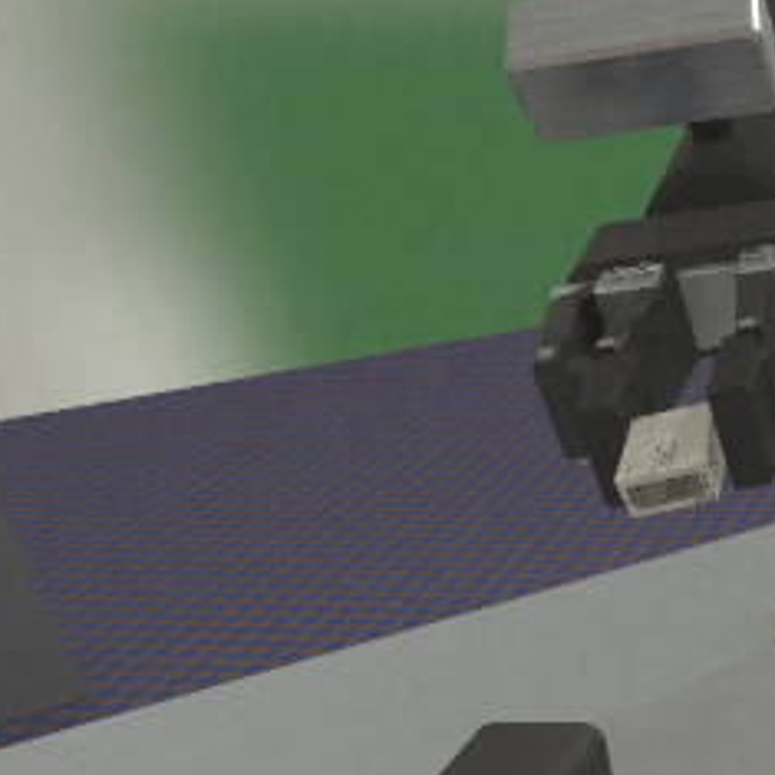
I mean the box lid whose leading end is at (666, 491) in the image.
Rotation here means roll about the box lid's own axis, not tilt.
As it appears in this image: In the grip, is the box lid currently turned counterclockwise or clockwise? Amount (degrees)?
Counterclockwise, 5°
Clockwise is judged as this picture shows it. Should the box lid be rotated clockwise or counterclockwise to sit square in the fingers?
Clockwise
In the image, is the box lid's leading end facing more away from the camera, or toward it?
Toward
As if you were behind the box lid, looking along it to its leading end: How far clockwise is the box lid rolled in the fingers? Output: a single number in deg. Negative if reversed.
5
